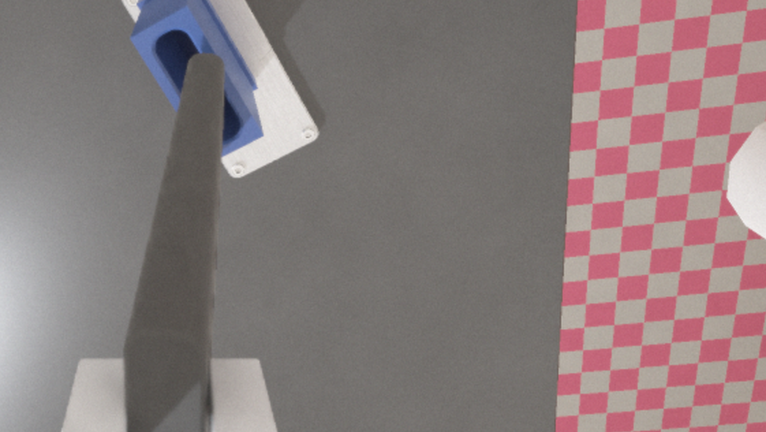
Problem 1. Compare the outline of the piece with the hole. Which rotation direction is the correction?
Counterclockwise
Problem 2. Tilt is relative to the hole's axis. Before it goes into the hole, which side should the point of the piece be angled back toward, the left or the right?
It should be angled back toward the left.
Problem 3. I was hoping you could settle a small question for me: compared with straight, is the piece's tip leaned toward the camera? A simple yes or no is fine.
Yes
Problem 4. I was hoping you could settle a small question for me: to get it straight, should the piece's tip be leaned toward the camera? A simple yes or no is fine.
No
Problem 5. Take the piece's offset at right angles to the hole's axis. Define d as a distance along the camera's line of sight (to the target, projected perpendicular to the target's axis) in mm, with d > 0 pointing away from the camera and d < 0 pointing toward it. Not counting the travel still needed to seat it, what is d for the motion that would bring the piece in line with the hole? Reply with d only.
-8.1
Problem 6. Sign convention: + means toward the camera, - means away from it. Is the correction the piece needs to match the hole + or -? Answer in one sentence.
The correction is +.
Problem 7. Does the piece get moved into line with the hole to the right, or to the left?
left
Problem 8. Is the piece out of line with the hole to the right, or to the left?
right
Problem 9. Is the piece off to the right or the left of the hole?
It's off to the right.
